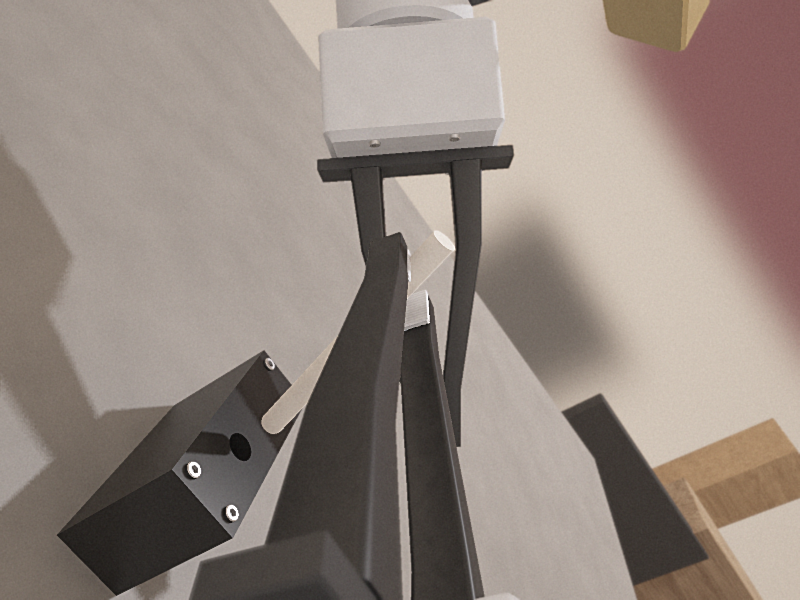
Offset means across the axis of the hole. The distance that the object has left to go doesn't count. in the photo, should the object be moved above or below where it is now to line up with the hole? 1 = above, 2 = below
2
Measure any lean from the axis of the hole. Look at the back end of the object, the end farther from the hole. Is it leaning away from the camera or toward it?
Toward it
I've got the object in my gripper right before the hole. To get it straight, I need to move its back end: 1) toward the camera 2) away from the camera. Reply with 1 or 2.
2
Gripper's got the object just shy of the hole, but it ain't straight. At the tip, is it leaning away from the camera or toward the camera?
Away
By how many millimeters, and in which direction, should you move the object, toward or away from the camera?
2.4 mm toward the camera
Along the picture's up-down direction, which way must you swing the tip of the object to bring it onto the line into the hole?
Upward
